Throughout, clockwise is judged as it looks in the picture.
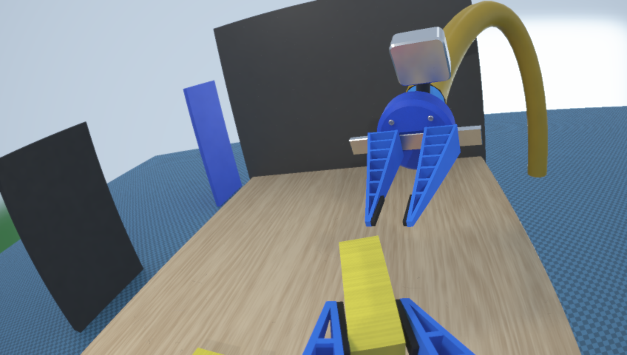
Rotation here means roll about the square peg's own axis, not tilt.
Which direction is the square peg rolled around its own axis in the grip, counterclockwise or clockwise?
counterclockwise
